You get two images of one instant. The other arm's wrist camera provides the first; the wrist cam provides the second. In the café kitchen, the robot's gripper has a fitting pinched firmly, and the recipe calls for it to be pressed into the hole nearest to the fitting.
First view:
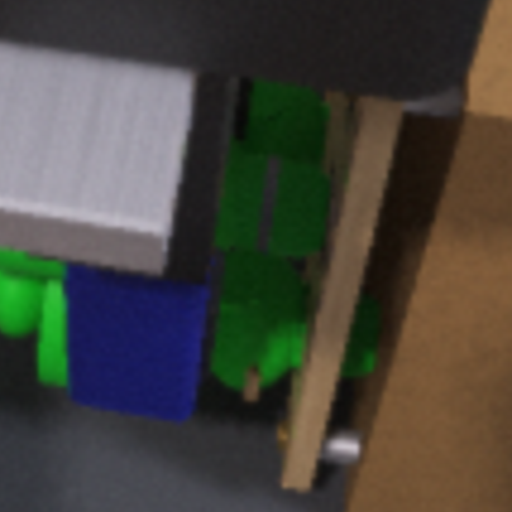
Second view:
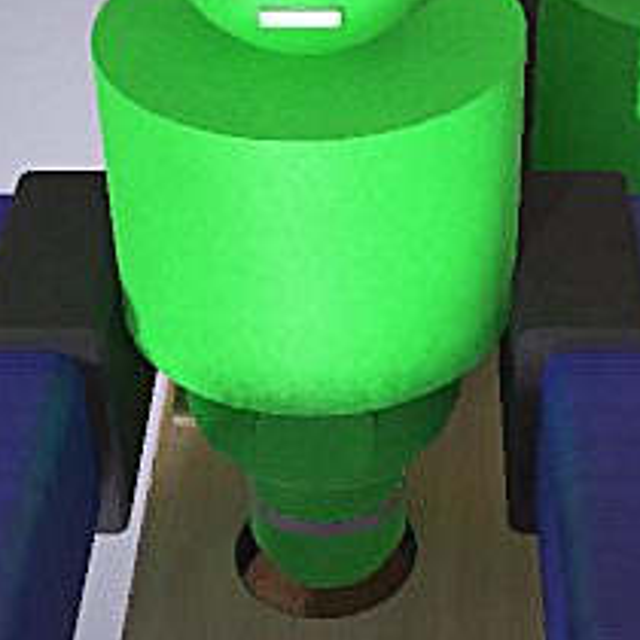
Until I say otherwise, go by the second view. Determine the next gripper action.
It's lined up and straight, so guide it straight in.
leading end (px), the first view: (325, 213)
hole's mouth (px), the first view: (326, 213)
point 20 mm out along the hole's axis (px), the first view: (179, 189)
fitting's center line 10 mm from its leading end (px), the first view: (251, 201)
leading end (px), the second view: (330, 542)
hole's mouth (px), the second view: (325, 549)
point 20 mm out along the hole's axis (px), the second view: (318, 360)
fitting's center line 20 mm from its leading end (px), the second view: (322, 353)
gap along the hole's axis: 0.1 mm
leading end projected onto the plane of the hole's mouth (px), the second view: (330, 544)
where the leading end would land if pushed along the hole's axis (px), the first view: (326, 213)
